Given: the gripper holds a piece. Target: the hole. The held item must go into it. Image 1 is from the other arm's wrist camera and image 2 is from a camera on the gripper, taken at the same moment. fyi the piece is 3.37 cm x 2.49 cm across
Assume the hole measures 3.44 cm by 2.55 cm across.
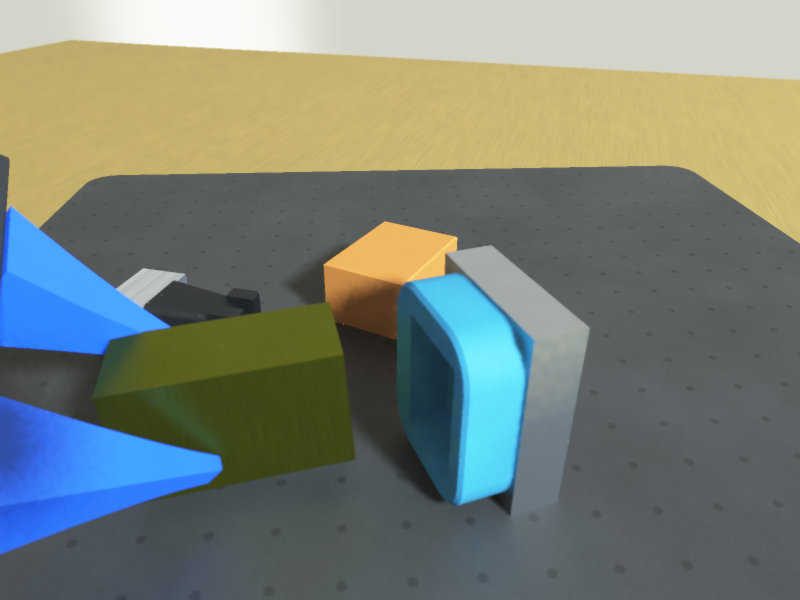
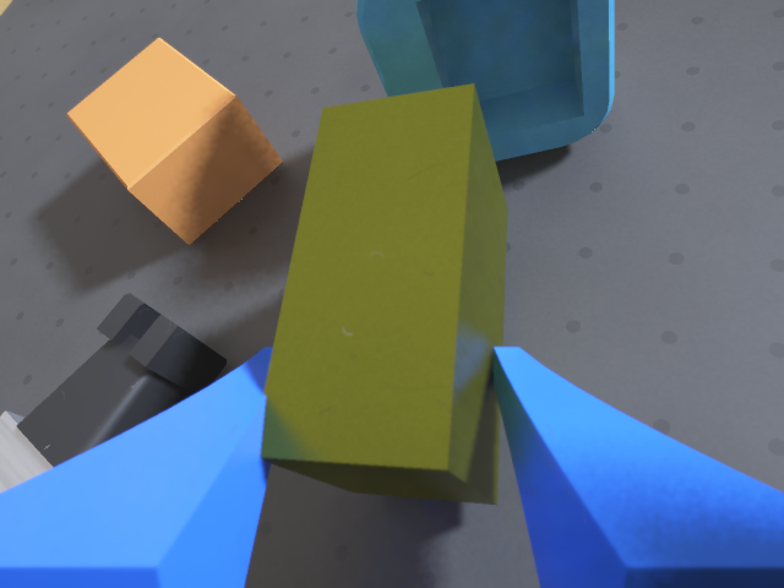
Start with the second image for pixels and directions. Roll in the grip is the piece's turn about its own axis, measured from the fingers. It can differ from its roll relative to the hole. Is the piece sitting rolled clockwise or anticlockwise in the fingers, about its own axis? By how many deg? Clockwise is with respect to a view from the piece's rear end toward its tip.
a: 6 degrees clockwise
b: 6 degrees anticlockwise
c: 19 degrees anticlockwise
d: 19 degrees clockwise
c

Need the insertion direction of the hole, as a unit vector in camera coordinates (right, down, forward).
[0.00, -0.87, 0.50]

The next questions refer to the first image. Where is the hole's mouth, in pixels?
(429,398)

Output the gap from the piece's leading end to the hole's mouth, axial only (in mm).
17.4

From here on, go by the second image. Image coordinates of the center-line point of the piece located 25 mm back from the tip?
(410,288)

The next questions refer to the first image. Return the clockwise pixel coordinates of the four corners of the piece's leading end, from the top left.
(329,301), (343,354), (355,459), (341,399)

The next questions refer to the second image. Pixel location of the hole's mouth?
(508,64)

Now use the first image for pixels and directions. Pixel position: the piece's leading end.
(342,379)

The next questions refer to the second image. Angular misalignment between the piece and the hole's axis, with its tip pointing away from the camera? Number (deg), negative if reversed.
-4

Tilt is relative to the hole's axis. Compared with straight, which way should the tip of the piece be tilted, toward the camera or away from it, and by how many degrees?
Away from the camera, 4°

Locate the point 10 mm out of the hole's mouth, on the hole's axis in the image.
(513,102)

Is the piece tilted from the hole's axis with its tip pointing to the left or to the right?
right

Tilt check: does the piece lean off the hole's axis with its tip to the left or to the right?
right

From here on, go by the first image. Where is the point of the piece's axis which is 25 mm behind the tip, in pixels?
(246,397)

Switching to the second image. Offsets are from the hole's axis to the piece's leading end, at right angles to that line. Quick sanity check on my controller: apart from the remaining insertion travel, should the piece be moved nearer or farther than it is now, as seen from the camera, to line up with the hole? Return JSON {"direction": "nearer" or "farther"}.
{"direction": "nearer"}

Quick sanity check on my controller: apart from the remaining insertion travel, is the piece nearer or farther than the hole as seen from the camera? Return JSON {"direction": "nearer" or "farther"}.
{"direction": "farther"}

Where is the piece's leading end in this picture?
(424,163)

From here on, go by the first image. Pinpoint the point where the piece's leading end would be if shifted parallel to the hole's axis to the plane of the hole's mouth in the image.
(404,366)

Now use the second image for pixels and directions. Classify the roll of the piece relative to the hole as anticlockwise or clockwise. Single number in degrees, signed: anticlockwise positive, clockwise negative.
0

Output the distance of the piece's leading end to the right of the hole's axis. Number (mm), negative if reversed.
-16.6

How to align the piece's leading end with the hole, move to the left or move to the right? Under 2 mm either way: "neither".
right

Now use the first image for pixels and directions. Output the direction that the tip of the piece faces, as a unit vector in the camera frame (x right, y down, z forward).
[0.97, -0.16, 0.17]

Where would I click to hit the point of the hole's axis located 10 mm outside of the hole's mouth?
(391,407)

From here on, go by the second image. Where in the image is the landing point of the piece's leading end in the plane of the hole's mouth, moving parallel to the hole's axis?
(421,95)
